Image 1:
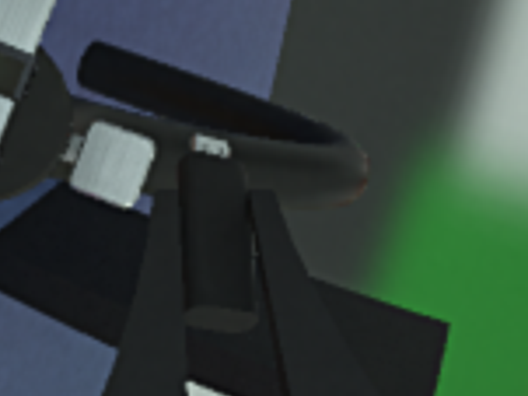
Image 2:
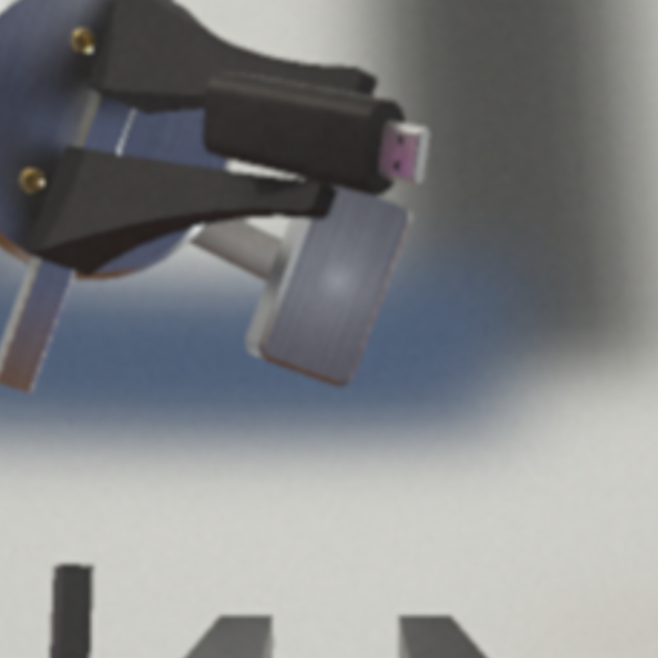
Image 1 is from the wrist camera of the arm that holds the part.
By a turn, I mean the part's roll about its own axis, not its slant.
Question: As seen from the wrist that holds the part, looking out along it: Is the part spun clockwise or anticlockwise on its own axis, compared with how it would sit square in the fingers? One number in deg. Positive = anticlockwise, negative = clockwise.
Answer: -20
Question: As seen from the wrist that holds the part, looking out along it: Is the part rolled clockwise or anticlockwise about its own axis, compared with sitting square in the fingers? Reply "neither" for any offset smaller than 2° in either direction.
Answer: Clockwise
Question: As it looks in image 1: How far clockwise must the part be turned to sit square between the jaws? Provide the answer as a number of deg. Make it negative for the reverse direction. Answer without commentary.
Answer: -20
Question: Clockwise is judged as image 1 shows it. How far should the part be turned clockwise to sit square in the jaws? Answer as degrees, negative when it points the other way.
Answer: -20
